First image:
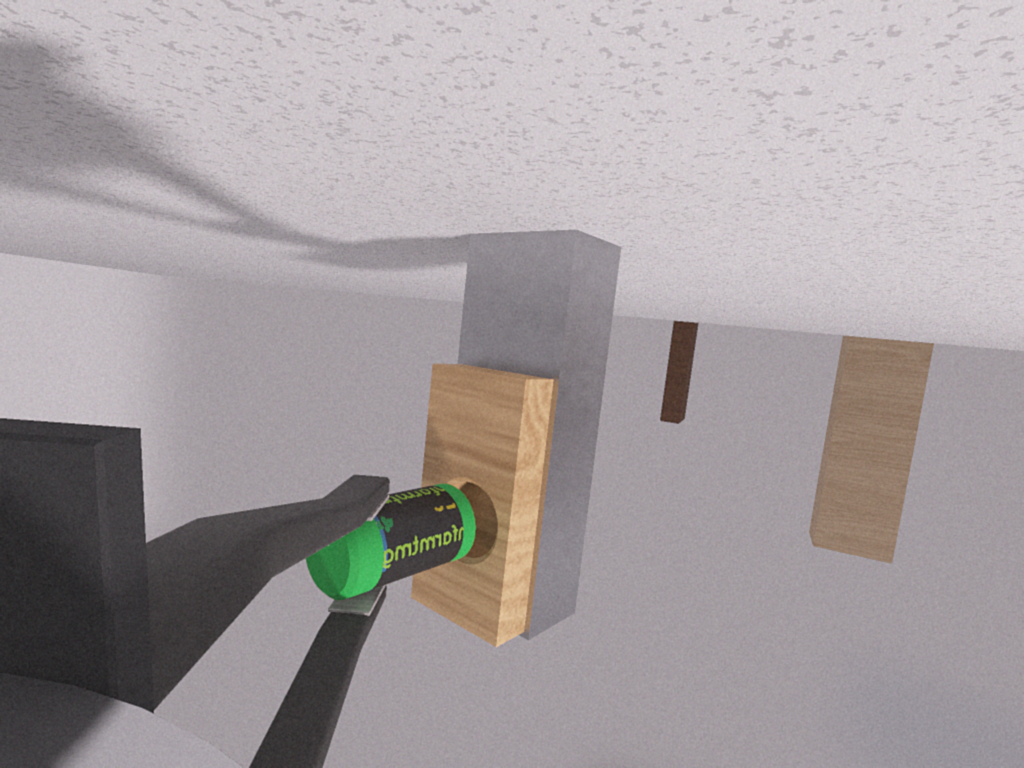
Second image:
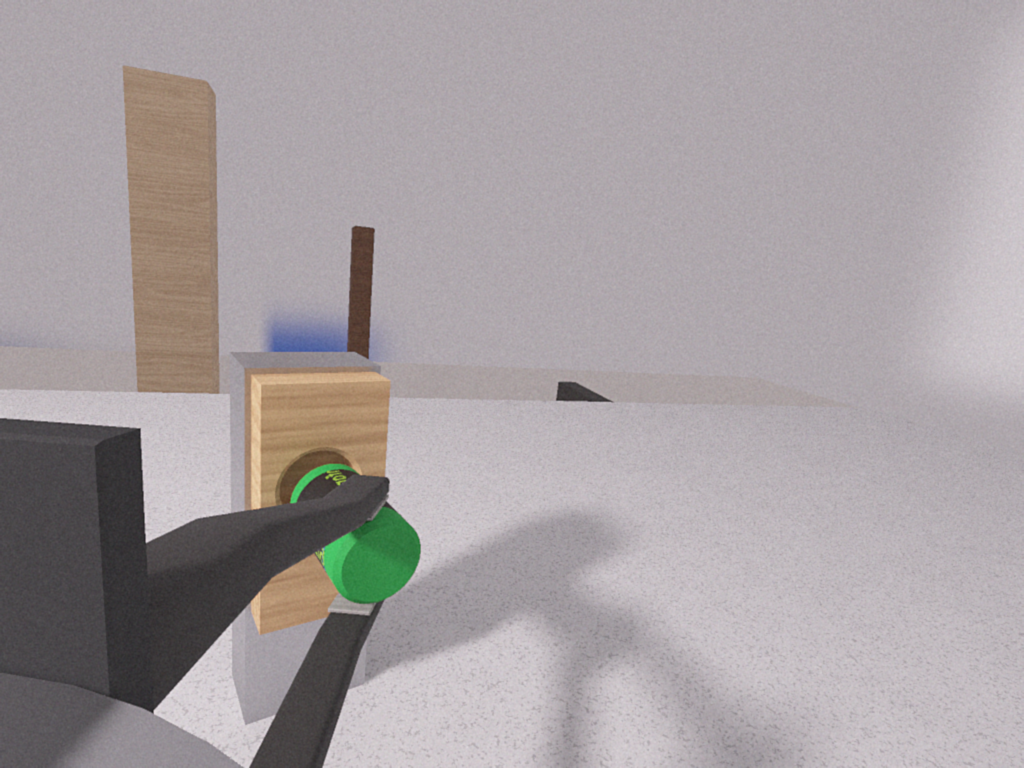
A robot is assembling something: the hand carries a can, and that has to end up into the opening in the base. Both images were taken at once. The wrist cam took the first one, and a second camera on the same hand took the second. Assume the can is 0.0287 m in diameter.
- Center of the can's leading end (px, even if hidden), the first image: (451, 520)
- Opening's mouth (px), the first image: (465, 520)
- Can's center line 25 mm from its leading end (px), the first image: (399, 534)
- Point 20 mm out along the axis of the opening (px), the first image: (426, 531)
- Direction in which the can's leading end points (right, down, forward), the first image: [0.64, -0.02, 0.77]
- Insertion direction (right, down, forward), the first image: [0.64, -0.02, 0.77]
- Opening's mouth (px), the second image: (320, 488)
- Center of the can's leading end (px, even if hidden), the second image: (328, 497)
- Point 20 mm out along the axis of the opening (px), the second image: (336, 508)
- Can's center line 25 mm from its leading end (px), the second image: (349, 524)
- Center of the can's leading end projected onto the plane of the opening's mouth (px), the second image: (322, 490)
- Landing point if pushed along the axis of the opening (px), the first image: (463, 516)
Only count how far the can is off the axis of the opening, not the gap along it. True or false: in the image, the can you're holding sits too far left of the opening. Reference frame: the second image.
False
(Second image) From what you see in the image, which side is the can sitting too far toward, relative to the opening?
The right
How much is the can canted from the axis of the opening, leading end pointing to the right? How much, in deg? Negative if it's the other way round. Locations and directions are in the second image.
-0.1
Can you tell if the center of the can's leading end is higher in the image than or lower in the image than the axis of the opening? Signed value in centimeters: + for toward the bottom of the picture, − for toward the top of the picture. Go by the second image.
0.13
